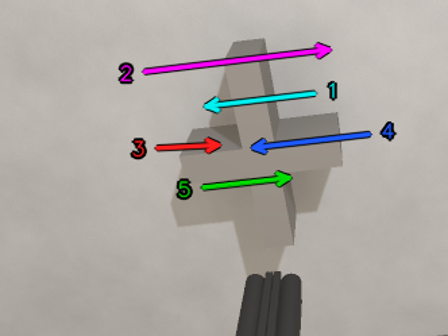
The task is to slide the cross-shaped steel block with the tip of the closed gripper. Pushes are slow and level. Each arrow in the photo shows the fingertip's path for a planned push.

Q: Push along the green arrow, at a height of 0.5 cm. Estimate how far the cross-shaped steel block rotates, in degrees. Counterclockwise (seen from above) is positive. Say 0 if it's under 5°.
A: 24
